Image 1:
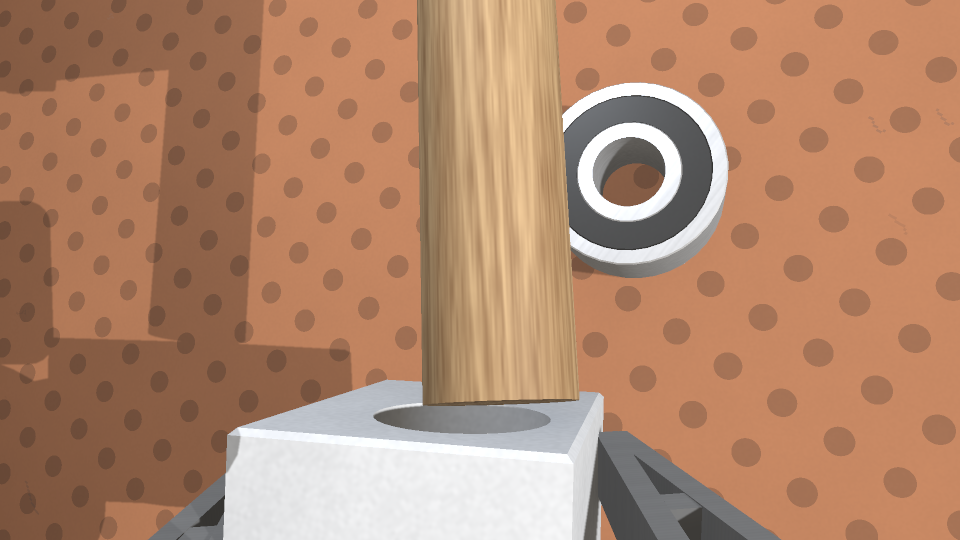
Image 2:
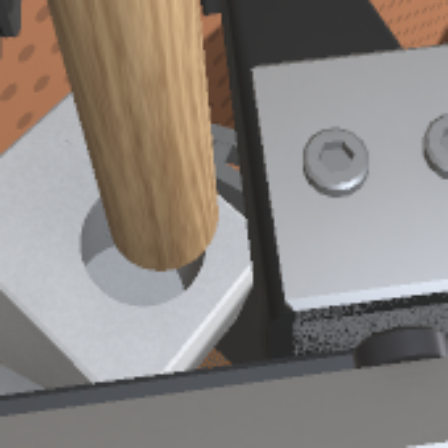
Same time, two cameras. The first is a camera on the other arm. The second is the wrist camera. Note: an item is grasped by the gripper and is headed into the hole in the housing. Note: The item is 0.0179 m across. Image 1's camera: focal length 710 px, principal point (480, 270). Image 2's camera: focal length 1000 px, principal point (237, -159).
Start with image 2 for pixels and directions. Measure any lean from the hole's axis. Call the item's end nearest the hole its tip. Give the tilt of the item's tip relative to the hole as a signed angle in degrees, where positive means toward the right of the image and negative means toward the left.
+11°
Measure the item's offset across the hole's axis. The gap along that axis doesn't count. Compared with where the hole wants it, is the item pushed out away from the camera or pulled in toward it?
Pushed out
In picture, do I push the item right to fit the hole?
No
